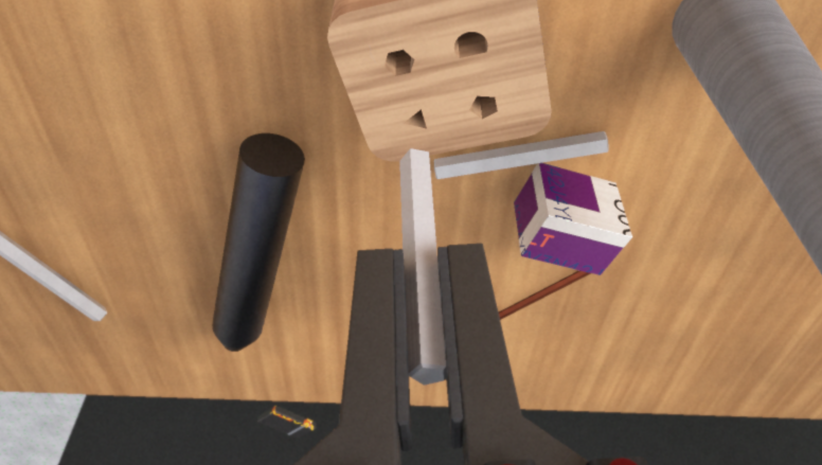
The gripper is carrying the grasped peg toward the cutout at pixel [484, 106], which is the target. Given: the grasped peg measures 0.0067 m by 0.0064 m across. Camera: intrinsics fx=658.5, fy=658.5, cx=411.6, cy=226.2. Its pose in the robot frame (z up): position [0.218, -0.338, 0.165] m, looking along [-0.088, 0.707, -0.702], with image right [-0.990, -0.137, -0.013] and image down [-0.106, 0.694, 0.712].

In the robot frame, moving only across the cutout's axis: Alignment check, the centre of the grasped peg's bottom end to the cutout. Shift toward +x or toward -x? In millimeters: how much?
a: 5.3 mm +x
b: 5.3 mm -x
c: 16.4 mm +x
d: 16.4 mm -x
d
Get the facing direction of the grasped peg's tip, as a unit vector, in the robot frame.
[0.05, -0.01, -1.00]
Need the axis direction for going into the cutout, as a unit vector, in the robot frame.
[0.00, 0.00, -1.00]
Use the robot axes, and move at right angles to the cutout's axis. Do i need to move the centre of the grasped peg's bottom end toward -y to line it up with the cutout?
Yes
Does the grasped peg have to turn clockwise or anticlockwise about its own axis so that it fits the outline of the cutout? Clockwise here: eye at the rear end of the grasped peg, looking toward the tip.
Anticlockwise
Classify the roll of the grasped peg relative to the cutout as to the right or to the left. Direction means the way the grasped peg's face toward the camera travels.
Right
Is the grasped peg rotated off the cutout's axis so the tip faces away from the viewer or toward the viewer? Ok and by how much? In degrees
1.4° toward
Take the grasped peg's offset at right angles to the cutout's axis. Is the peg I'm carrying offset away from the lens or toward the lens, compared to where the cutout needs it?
It's offset toward the lens.
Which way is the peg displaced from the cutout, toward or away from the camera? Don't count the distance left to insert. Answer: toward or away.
toward
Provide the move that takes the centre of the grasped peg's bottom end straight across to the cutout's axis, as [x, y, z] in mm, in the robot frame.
[-16.4, -0.9, 0.0]
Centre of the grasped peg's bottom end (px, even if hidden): (415, 158)
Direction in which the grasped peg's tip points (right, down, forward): [-0.04, -0.73, 0.69]
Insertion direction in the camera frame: [0.01, -0.71, 0.70]
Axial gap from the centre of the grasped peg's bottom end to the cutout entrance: 21.4 mm
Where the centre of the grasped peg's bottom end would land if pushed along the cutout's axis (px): (416, 101)
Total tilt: 3.0°
